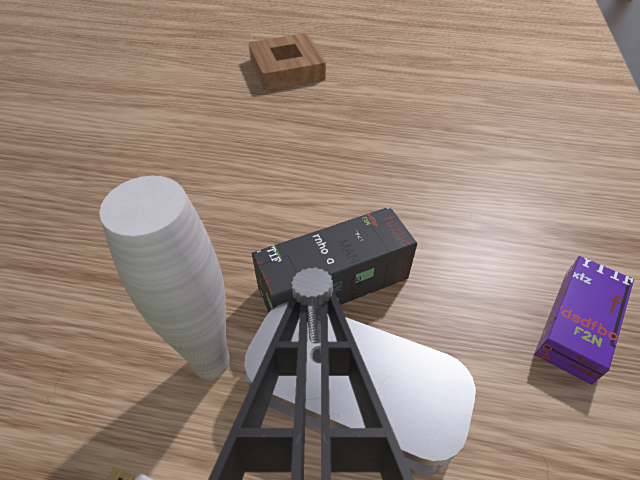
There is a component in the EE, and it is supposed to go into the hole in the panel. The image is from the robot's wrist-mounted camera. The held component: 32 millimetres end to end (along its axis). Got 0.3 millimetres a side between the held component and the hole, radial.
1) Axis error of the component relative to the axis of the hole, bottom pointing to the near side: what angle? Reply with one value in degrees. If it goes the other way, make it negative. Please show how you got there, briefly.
If it were straight, the component would be seen about 27° from end-on
It's seen about 38° from end-on
Its rear end leans 38 - 27 = 11° to the far side, so its bottom points to the near side
=> 11

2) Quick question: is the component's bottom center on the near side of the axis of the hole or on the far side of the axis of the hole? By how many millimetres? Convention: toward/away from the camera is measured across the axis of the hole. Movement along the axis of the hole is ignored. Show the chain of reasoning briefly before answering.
Bottom at (316, 338), hole at (319, 354)
Gap along the axis ≈ 24.3 mm
Pushed straight in, it lands at (317, 364)
Its miss has a component of 9.8 px to the near side
Scale that way ≈ 2.13 px/mm
Offset = 9.8 / 2.13 = 4.6 mm
=> Near side, 4.6 mm

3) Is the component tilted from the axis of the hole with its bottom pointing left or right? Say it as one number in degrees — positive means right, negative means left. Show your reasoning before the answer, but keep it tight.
Bottom at (316, 338)
30 mm back along its center line: (312, 285)
If it were straight, that would be at (316, 297)
The difference has a component of 4.1 px left
At about 2.87 px/mm, that's 4.1 / 2.87 = 1.4 mm
Its rear end leans asin(1.4 / 30) = 3° that way, so its bottom points right
=> 3

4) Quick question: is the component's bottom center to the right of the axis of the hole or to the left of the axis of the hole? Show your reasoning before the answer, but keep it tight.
Bottom at (316, 338), hole at (319, 354)
Gap along the axis ≈ 24.3 mm
Pushed straight in, it lands at (317, 364)
Its miss has a component of 2.7 px left
Scale that way ≈ 2.27 px/mm
Offset = 2.7 / 2.27 = 1.2 mm
=> Left
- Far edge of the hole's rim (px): (319, 347)
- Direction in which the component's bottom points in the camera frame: [0.05, 0.76, 0.64]
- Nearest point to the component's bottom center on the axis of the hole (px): (319, 327)
